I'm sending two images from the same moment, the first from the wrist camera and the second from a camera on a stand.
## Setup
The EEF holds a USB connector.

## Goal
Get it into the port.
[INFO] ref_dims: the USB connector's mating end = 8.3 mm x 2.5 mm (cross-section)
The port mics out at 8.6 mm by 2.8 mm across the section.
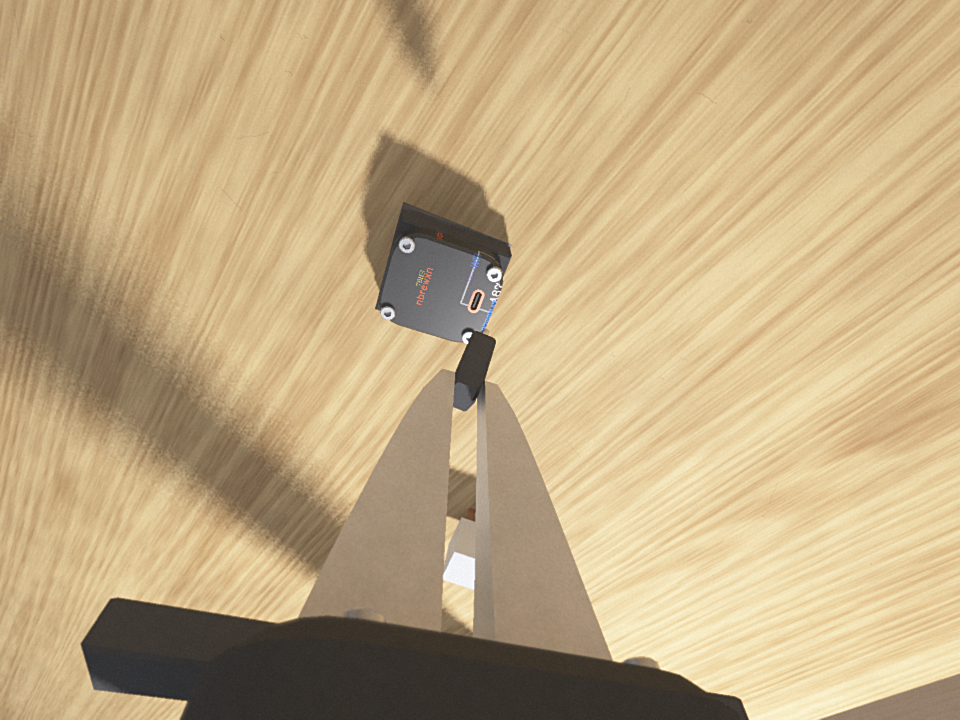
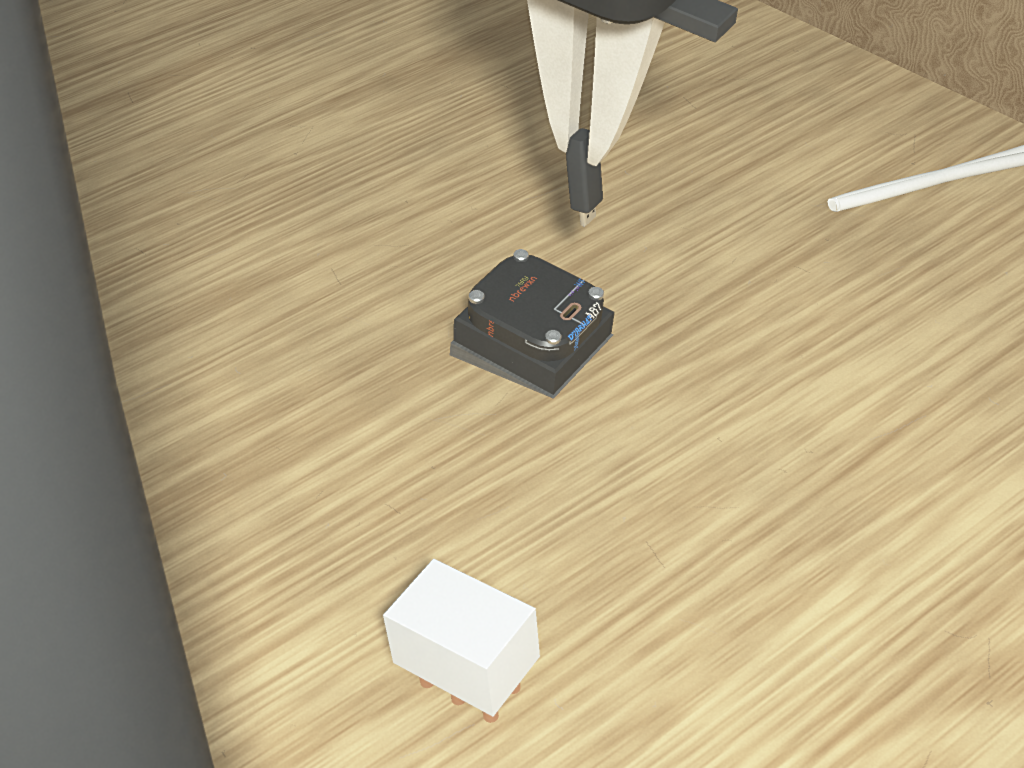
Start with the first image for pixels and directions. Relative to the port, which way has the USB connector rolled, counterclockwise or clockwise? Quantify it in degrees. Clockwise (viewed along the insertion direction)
0°
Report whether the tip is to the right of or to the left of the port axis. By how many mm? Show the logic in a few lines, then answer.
Tip at [482, 339], port at [476, 301]
Gap along the axis ≈ 40.9 mm
Pushed straight in, it lands at [480, 289]
Its miss has a component of 4.7 px right
Scale that way ≈ 2.49 px/mm
Offset = 4.7 / 2.49 = 1.9 mm
Final answer: 1.9 mm right
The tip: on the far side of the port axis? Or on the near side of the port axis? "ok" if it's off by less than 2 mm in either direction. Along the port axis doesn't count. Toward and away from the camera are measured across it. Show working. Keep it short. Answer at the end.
The first image: tip at [482, 339], port at [476, 301]
The second image: tip at [588, 220], port at [570, 311]
Let g be the gap along the axis, d the offset away from the first image's camera, and s the offset to the right in the first image
s ≈ 1.9 mm
In the first image it looks 12.2 mm out along the axis: 0.42 g + 0.91 d - 0.01 s = 12.2
In the second image it looks 33.0 mm out along the axis: 0.72 g - 0.69 d - 0.08 s = 33.0
Solving: g = 40.8 mm, d = -5.4 mm
Final answer: Near side
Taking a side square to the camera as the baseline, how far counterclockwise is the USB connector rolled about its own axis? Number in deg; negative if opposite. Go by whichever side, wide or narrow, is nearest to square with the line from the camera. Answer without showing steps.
-2
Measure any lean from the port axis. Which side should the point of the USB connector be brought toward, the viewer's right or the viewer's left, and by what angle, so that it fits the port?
The viewer's left, 10°
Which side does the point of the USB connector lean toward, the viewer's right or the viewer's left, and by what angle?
The viewer's right, 10°
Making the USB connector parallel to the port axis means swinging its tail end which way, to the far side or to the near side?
Far side
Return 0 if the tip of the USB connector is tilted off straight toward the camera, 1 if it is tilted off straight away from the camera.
1
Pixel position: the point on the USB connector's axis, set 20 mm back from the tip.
[472, 368]
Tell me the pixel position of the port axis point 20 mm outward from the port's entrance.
[476, 324]
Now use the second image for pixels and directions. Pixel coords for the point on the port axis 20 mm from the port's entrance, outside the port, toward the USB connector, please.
[575, 272]
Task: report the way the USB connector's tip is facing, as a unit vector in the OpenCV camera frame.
[0.10, 0.76, 0.65]
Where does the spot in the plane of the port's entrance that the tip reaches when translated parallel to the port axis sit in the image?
[578, 303]
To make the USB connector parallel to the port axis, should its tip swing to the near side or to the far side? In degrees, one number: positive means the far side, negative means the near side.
+6
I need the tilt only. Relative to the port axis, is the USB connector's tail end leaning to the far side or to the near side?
Far side
